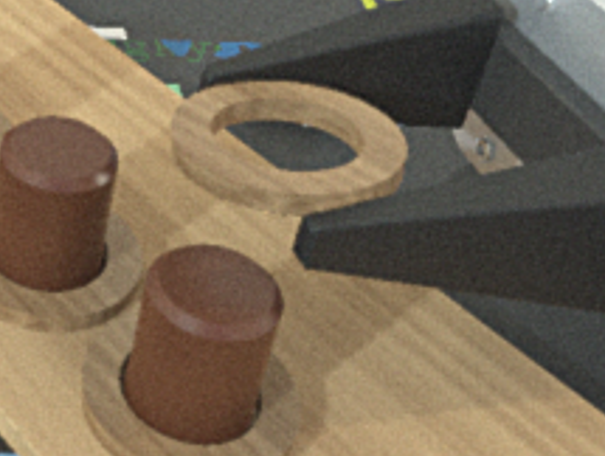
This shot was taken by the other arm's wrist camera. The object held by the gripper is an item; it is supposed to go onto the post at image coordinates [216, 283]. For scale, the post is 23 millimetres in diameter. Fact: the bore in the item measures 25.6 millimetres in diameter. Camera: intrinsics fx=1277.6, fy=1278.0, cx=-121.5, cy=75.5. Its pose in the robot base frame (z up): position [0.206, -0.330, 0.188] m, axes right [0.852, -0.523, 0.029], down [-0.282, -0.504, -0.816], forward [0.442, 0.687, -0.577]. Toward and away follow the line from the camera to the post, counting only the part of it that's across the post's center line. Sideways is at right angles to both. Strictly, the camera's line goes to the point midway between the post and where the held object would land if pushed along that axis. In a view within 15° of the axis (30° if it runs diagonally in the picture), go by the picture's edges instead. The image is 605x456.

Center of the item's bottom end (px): x=283, y=155
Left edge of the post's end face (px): x=159, y=266
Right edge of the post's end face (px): x=274, y=299
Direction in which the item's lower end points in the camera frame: [0.03, 0.89, 0.46]
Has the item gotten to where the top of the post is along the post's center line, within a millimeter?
No
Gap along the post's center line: 14 mm
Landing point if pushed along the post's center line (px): x=267, y=214
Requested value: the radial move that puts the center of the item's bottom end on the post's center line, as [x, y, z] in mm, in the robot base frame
[-20.4, -8.3, 0.0]
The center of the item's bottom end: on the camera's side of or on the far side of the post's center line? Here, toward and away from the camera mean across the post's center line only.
Far side
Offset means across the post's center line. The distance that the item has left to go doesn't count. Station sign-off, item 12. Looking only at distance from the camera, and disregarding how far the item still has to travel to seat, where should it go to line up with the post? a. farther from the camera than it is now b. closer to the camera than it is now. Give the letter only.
b
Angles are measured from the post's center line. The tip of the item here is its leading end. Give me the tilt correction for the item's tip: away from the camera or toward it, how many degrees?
Away from the camera, 6°
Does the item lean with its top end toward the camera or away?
away
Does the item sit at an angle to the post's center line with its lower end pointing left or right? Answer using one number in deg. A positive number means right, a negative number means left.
6
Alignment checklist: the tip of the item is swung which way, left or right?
right
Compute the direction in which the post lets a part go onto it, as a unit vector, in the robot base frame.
[0.00, 0.00, -1.00]
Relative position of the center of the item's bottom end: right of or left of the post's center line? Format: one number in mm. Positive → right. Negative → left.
5
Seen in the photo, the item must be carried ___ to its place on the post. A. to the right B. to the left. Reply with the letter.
B
